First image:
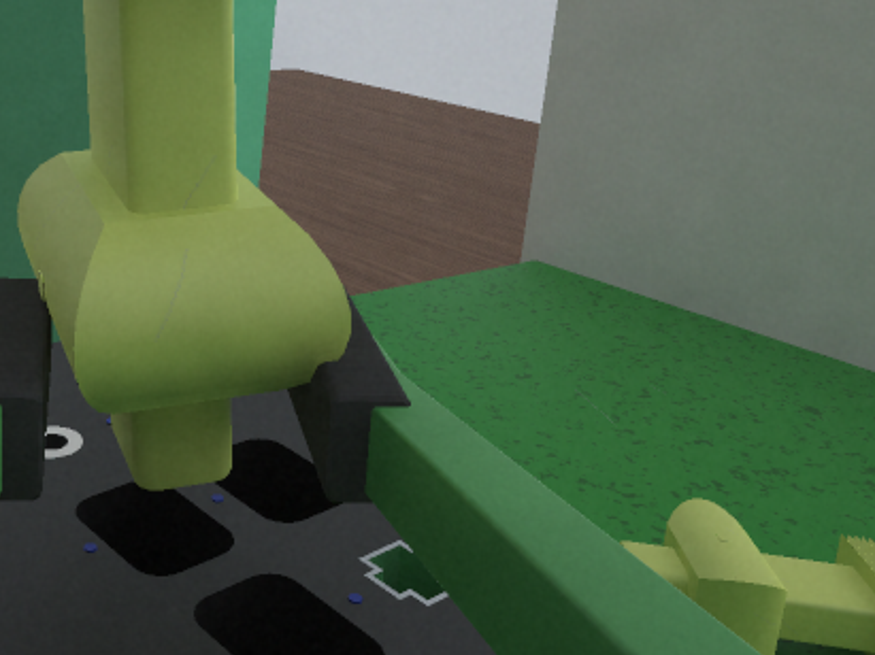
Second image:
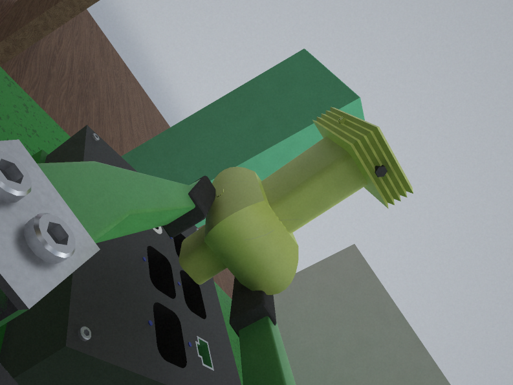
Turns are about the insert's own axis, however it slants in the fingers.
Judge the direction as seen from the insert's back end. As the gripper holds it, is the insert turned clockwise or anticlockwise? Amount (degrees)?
10° anticlockwise
